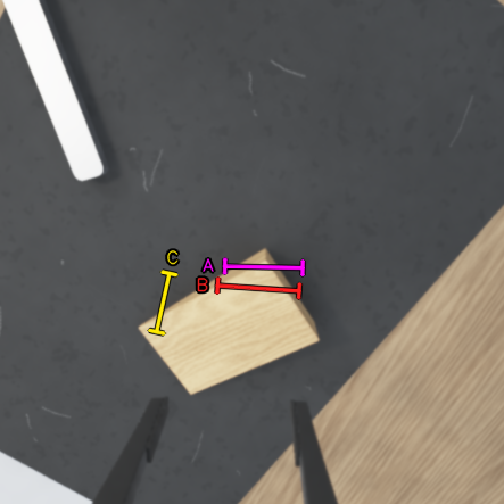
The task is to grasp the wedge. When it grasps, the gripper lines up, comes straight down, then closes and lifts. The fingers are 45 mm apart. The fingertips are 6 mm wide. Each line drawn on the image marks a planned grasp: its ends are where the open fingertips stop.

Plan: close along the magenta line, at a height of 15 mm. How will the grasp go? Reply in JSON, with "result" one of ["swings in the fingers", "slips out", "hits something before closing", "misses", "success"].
{"result": "slips out"}
